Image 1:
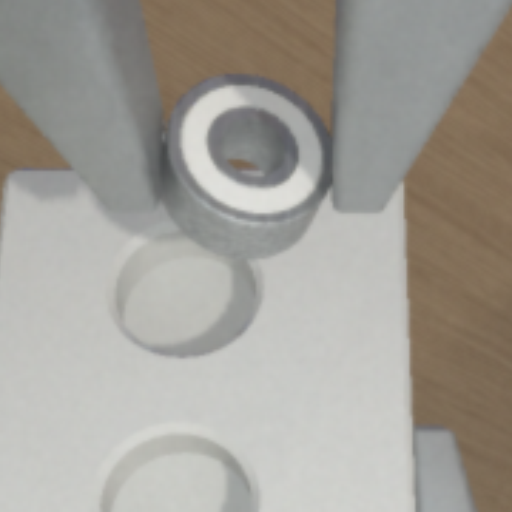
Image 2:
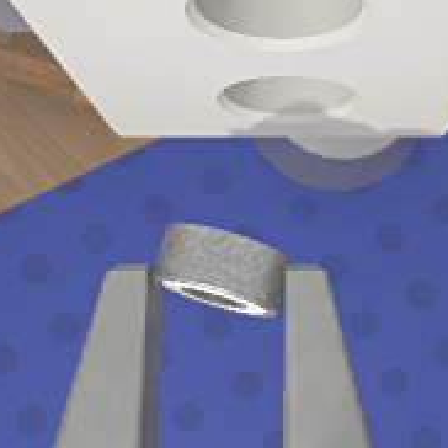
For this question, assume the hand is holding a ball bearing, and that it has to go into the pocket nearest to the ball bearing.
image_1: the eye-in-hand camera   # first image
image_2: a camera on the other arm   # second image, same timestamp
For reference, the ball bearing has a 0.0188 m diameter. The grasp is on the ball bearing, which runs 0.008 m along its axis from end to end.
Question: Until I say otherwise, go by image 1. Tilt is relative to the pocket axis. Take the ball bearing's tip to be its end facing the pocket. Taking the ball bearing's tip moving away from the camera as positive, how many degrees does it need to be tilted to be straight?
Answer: -6°
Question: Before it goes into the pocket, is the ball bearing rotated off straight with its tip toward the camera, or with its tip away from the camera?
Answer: It's rotated with its tip away from the camera.
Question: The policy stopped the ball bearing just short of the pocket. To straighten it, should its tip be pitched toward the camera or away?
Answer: Its tip should be pitched toward the camera.
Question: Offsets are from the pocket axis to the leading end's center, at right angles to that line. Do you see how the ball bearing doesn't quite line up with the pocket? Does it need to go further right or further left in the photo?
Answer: It needs to go further left.
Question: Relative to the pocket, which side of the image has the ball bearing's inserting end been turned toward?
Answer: Left
